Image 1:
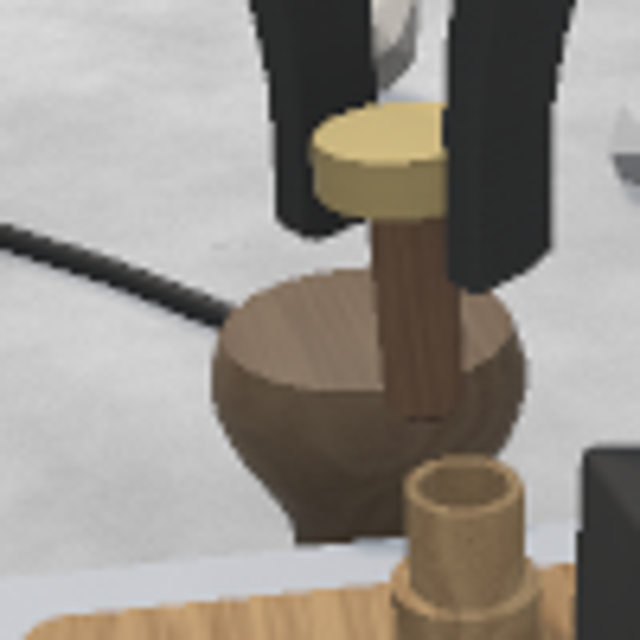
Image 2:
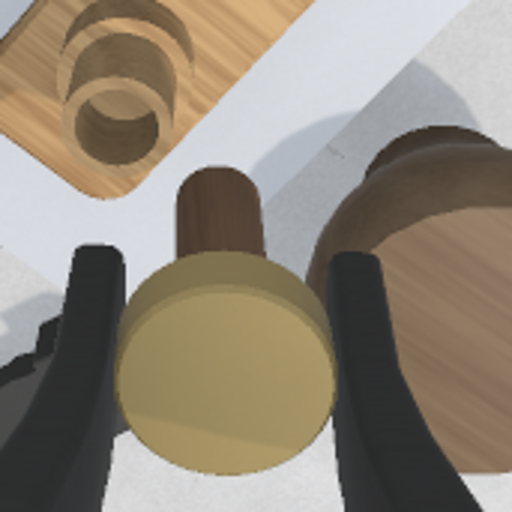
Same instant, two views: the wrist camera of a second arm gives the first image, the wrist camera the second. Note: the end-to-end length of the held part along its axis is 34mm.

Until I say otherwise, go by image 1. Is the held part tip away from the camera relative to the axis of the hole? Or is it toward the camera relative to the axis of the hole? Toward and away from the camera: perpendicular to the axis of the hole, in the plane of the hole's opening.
Away

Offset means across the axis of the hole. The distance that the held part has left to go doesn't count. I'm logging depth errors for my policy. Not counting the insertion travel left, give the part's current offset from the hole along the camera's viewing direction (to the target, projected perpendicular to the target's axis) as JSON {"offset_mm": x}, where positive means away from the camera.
{"offset_mm": 13.3}

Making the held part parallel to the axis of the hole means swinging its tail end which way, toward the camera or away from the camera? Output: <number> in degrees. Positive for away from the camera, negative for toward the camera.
0

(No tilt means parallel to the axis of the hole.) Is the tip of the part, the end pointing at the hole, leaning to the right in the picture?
Yes

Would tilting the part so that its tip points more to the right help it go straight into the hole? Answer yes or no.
no

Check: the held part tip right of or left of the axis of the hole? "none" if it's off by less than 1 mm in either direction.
Left

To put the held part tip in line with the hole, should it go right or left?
Right

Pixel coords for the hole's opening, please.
(464, 485)

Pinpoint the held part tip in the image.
(426, 408)

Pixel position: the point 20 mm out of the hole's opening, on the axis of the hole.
(460, 321)

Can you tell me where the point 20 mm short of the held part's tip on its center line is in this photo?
(413, 251)

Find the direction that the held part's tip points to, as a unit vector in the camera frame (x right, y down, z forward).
[0.11, 0.85, 0.52]

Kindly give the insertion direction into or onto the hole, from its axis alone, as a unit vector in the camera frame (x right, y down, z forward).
[0.07, 0.86, 0.51]

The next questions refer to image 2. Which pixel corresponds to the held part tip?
(217, 197)

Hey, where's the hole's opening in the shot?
(116, 127)

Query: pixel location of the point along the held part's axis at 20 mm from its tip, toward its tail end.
(221, 295)

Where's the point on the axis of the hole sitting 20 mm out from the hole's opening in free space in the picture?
(101, 221)

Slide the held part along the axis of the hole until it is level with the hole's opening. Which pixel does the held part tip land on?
(218, 185)

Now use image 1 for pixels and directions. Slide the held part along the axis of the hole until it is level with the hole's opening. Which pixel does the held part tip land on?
(426, 428)
